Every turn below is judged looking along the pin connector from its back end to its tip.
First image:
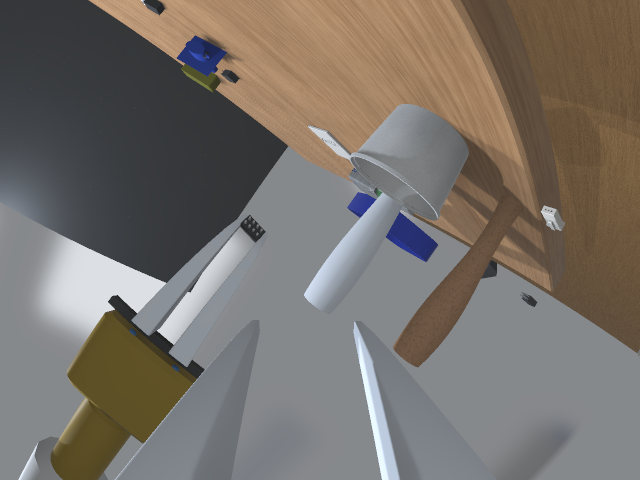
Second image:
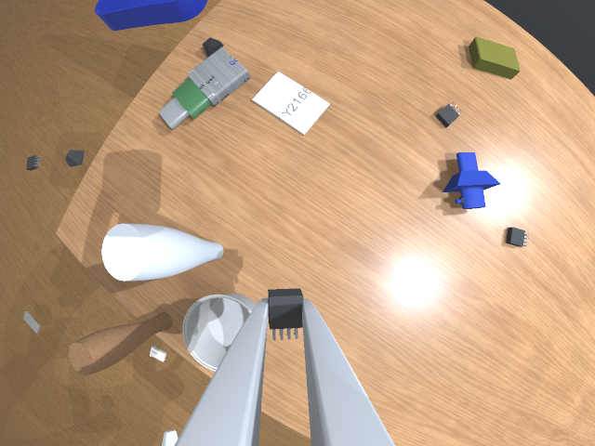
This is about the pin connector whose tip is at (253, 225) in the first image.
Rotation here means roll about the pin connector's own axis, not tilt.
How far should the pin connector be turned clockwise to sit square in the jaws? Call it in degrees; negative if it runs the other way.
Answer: 7
